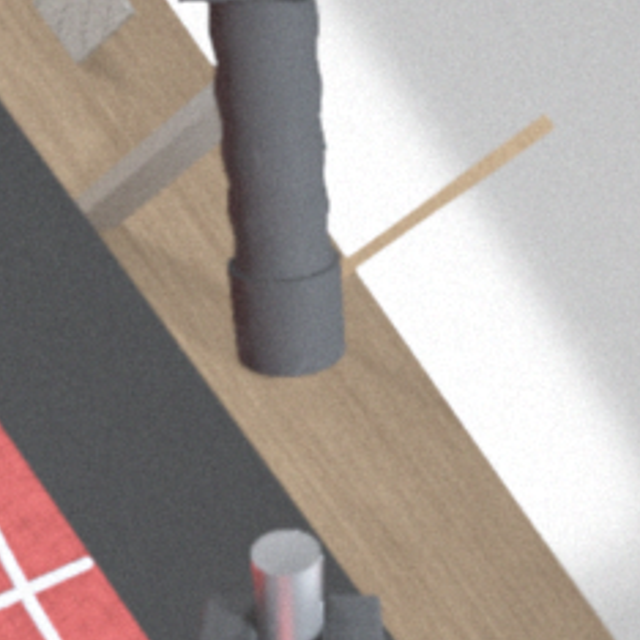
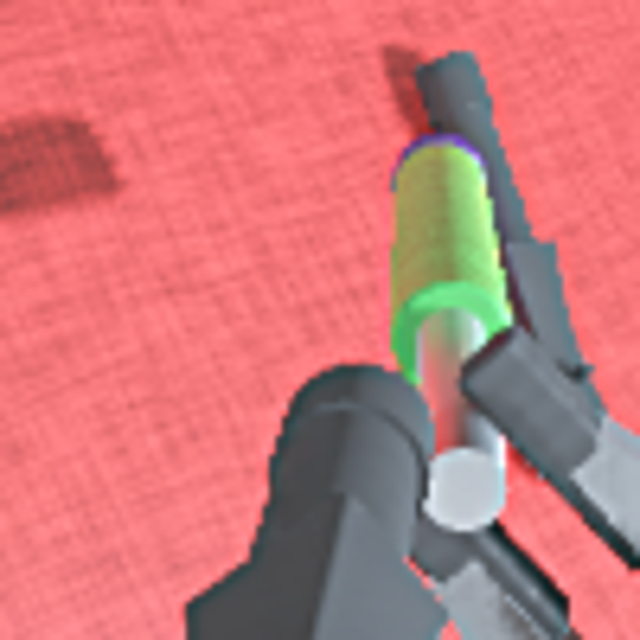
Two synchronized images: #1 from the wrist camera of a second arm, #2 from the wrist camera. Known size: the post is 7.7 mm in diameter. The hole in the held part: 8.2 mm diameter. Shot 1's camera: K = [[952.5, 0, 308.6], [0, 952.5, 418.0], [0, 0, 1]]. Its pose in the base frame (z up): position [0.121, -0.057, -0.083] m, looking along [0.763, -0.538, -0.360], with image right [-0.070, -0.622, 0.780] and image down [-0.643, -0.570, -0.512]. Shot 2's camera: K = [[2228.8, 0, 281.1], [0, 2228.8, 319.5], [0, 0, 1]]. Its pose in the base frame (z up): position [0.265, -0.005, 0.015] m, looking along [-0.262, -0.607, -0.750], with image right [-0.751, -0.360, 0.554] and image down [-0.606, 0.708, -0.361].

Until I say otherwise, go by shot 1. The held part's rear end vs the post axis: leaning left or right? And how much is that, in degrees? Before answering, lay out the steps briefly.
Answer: Leading end at (291, 353)
30 mm back along its center line: (268, 78)
If it were straight, that would be at (279, 80)
The difference has a component of 11.3 px left
At about 10.3 px/mm, that's 11.3 / 10.3 = 1.1 mm
Its rear end leans asin(1.1 / 30) = 2° that way, so its leading end points right
Answer: left, 2°
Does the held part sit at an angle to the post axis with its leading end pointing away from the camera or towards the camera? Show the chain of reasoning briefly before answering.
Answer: Leading end at (291, 353)
30 mm back along its center line: (268, 78)
If it were straight, that would be at (279, 80)
The difference has a component of 2.9 px away from the camera
At about 2.42 px/mm, that's 2.9 / 2.42 = 1.2 mm
Its rear end leans asin(1.2 / 30) = 2° that way, so its leading end points towards the camera
Answer: towards
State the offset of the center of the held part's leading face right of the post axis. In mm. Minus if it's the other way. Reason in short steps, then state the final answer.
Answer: Leading end at (291, 353), post at (285, 552)
Gap along the axis ≈ 17.4 mm
Pushed straight on, it lands at (297, 477)
Its miss has a component of 14.8 px right
Scale that way ≈ 8.54 px/mm
Offset = 14.8 / 8.54 = 1.7 mm
Answer: 1.7
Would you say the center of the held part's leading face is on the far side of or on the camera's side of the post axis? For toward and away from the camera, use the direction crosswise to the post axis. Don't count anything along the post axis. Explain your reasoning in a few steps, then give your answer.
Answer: Shot 1: leading end at (291, 353), post at (285, 552)
Shot 2: leading end at (358, 434), post at (463, 490)
Let g be the gap along the axis, d the offset away from shot 1's camera, and s the offset to the right in shot 1
s ≈ 1.7 mm
In shot 1 it looks 22.3 mm out along the axis: 0.76 g + 0.65 d - 0.01 s = 22.3
In shot 2 it looks -5.1 mm out along the axis: 0.33 g - 0.7 d - 0.63 s = -5.1
Solving: g = 17.4 mm, d = 14.0 mm
Answer: far side
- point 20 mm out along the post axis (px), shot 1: (277, 398)
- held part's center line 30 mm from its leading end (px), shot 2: (326, 570)
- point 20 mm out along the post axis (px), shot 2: (470, 572)
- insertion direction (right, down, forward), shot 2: [0.05, -0.26, 0.96]
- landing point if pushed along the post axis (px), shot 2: (362, 373)
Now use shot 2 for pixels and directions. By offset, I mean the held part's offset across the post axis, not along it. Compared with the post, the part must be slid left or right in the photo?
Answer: Right
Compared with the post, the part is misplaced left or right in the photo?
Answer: Left
